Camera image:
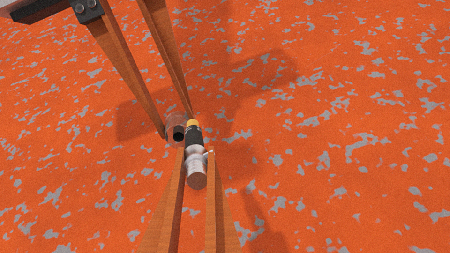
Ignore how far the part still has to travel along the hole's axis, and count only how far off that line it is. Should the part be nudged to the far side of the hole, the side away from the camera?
Yes
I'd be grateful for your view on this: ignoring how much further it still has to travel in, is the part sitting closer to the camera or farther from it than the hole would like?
closer
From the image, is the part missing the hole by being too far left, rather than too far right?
No
